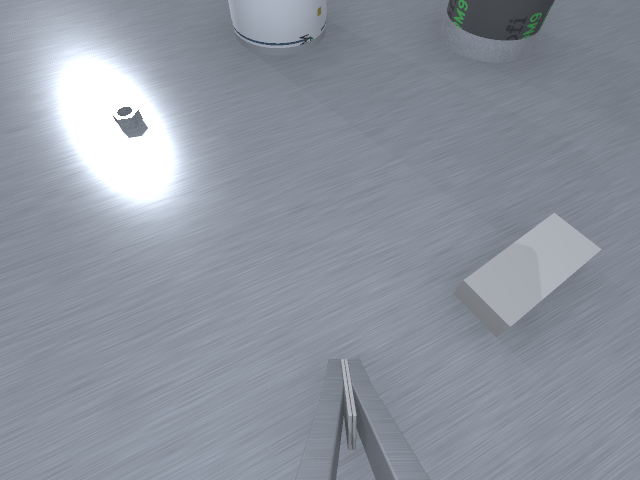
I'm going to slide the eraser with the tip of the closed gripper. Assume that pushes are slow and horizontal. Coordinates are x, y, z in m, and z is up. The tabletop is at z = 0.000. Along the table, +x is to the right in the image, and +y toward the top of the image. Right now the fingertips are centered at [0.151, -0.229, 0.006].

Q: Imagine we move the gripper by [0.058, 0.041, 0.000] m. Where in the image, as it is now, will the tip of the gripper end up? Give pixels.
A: [479, 272]

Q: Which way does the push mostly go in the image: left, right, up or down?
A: right

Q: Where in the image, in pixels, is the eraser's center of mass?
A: [526, 271]

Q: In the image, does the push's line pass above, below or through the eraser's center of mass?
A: Above it

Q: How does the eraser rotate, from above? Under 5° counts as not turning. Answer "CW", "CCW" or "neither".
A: CW
